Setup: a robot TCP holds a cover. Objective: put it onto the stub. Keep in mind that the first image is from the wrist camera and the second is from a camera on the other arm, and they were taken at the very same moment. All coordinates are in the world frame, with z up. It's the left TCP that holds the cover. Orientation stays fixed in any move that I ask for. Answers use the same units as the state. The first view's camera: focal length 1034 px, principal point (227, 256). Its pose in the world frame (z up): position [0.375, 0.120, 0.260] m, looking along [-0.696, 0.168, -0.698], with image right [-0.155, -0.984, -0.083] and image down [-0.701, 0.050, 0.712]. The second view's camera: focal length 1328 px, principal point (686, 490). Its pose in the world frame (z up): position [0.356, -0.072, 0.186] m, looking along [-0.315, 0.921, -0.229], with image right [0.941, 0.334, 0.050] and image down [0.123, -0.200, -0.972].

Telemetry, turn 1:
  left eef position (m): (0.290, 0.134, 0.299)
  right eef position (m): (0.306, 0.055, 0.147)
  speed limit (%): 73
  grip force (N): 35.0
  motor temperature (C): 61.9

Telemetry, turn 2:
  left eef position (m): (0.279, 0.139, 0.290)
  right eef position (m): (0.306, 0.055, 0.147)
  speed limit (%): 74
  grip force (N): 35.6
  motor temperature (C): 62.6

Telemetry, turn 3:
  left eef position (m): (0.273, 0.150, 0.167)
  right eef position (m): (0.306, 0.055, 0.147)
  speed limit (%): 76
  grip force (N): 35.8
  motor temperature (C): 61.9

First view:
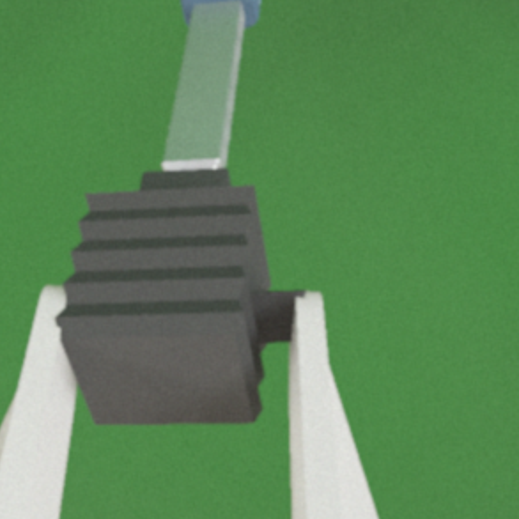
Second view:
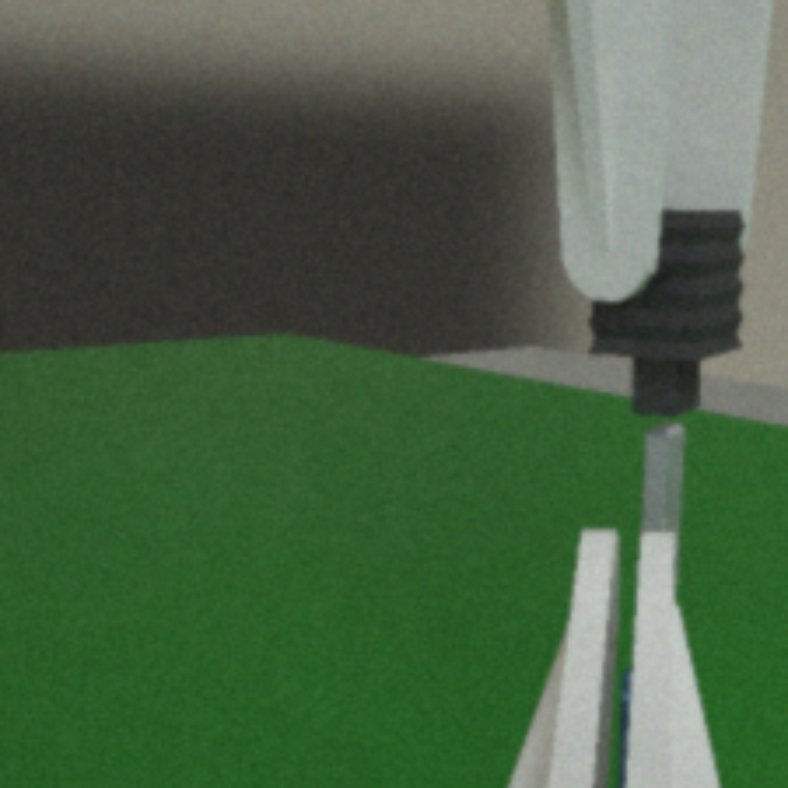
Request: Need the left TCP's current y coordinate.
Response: 0.150

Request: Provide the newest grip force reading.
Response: 35.8 N

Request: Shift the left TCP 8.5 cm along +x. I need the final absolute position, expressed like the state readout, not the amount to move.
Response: (0.358, 0.150, 0.167)

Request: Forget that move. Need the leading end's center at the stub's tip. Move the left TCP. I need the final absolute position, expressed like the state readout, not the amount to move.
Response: (0.273, 0.150, 0.164)
